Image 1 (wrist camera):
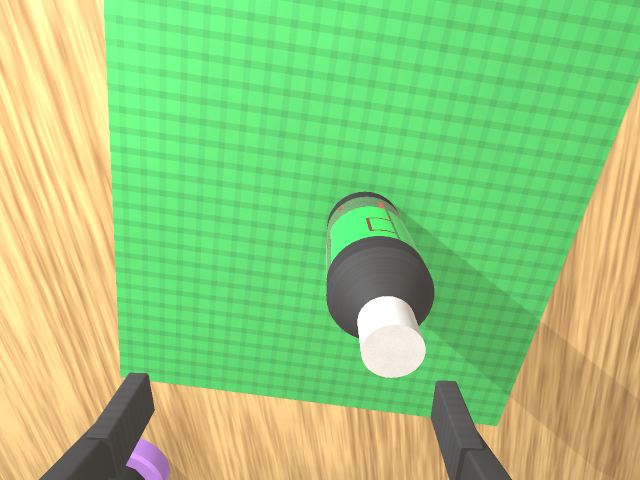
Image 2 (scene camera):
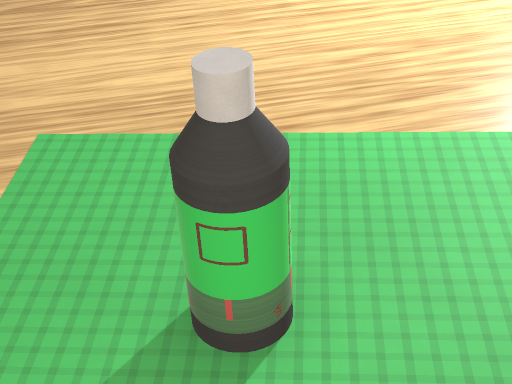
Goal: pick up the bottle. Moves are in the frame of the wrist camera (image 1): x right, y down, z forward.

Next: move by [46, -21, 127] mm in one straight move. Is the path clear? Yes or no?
Yes

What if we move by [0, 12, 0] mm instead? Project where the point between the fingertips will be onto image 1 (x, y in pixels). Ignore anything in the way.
[291, 432]

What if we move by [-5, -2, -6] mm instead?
[275, 398]
